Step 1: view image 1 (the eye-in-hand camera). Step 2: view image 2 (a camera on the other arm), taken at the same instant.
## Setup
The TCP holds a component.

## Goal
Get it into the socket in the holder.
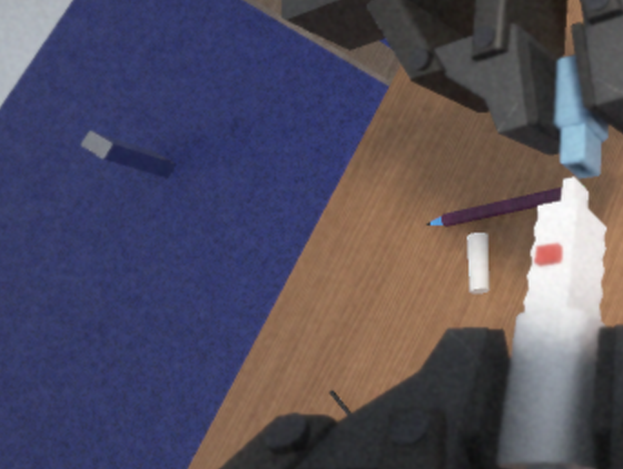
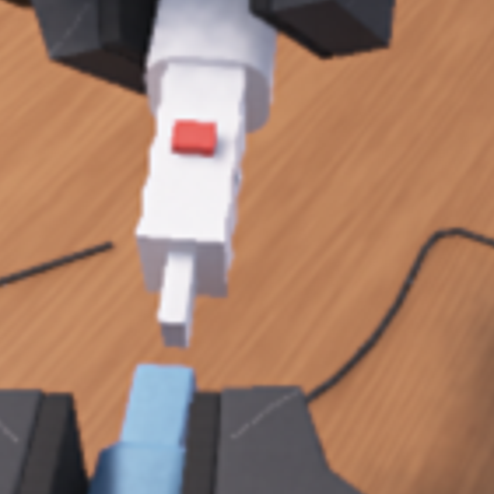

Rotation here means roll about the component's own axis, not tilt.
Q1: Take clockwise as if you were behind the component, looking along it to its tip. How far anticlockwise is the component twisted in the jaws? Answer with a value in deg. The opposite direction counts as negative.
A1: 22

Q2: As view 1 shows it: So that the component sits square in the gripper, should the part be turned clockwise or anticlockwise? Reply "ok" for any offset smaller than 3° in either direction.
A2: Clockwise

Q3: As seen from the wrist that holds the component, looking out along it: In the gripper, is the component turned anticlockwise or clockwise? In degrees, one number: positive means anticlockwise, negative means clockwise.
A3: 22
